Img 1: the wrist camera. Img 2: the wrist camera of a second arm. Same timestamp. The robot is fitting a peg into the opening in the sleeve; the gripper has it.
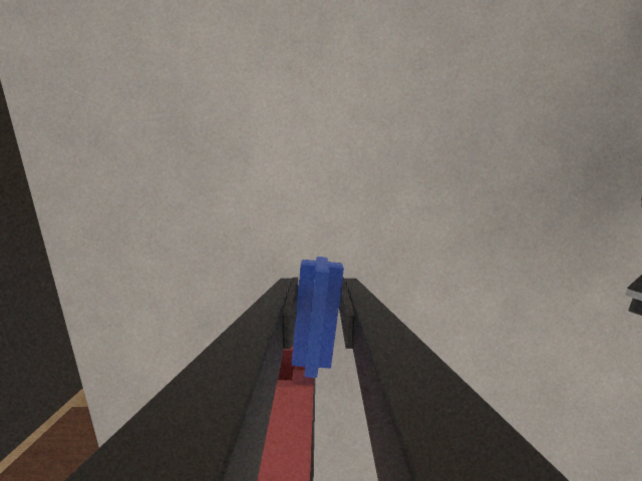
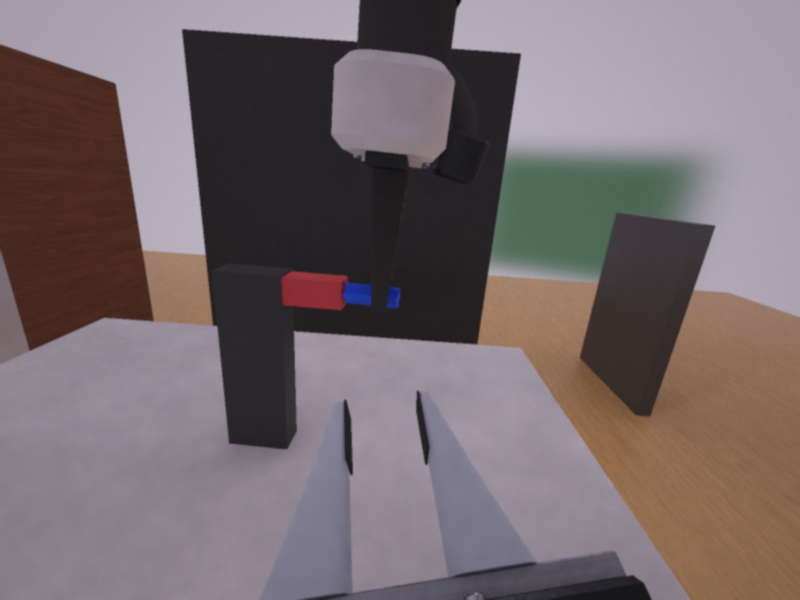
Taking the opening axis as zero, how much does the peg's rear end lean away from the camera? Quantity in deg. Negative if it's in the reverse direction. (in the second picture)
-3

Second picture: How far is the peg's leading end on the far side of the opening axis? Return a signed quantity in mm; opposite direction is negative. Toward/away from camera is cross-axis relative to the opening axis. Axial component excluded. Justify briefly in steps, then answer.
The second picture: tip at (345, 292), opening at (344, 292)
The first picture: tip at (311, 364), opening at (285, 363)
Let g be the gap along the axis, d the offset away from the second picture's camera, and s the offset downward in the second picture
s ≈ -0.2 mm
In the second picture it looks 0.6 mm out along the axis: 0.98 g + 0.19 d = 0.6
In the first picture it looks 8.6 mm across the axis (right is positive): -0.91 d + 0.42 s = 8.6
Solving: g = 2.5 mm, d = -9.5 mm
=> -9.5
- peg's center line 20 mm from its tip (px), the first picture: (317, 311)
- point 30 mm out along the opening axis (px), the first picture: (286, 285)
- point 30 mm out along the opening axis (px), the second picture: (386, 296)
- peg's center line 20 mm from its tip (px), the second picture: (374, 295)
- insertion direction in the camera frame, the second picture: [-1.00, -0.09, 0.04]
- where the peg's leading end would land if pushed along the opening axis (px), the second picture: (342, 292)
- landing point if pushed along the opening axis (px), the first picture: (311, 370)

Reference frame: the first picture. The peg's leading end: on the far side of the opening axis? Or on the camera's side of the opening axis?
camera's side

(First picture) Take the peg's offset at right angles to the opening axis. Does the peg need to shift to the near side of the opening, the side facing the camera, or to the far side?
far
